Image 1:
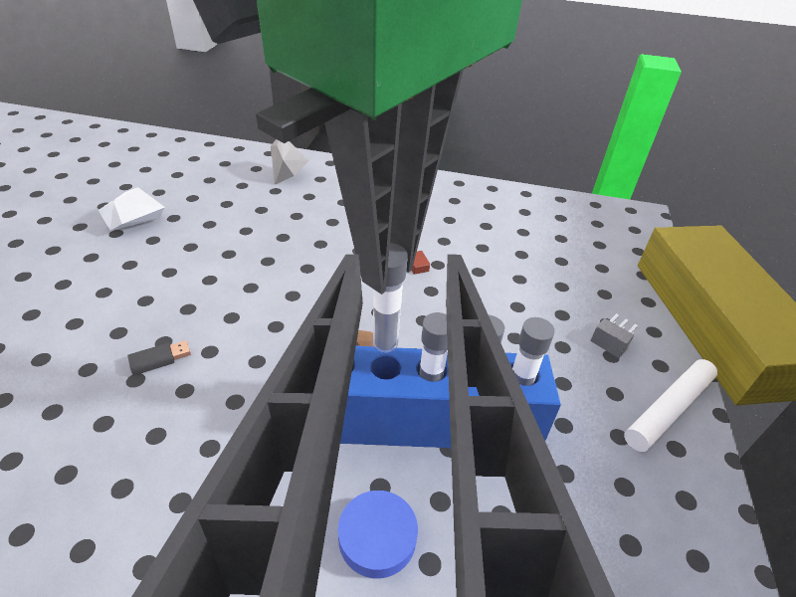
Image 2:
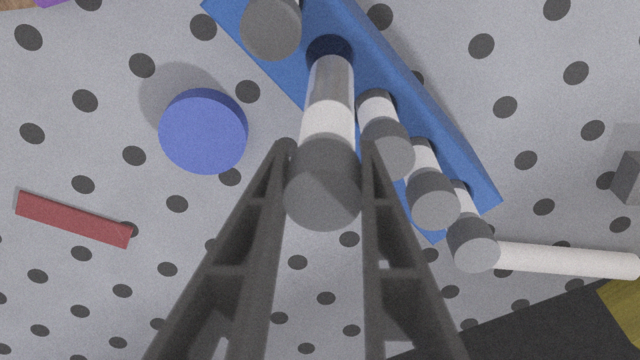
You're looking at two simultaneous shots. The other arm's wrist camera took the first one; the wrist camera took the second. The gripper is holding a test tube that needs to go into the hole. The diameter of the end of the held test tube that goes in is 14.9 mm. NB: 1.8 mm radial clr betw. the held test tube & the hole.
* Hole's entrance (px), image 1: (385, 366)
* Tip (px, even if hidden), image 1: (385, 343)
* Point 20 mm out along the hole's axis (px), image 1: (387, 344)
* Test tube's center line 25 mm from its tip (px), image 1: (386, 316)
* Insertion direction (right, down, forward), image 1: [-0.05, 0.73, 0.68]
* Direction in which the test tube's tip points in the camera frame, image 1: [-0.04, 0.67, 0.74]
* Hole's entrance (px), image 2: (329, 59)
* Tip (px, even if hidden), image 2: (331, 74)
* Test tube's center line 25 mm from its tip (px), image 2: (329, 107)
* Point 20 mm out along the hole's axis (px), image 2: (331, 77)
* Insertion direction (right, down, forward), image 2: [-0.02, -0.54, 0.84]
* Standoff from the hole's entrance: 20.2 mm
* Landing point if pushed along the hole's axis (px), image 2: (329, 55)
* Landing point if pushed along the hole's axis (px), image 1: (384, 365)
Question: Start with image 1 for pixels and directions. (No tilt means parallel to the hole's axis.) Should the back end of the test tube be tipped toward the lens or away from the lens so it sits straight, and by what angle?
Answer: Away from the lens, 5°
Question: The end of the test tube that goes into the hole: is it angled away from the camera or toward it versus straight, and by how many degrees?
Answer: Away from the camera, 5°
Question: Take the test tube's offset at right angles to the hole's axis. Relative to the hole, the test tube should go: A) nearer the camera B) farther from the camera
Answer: A
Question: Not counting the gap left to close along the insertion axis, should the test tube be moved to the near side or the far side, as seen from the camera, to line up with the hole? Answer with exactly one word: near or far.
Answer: near
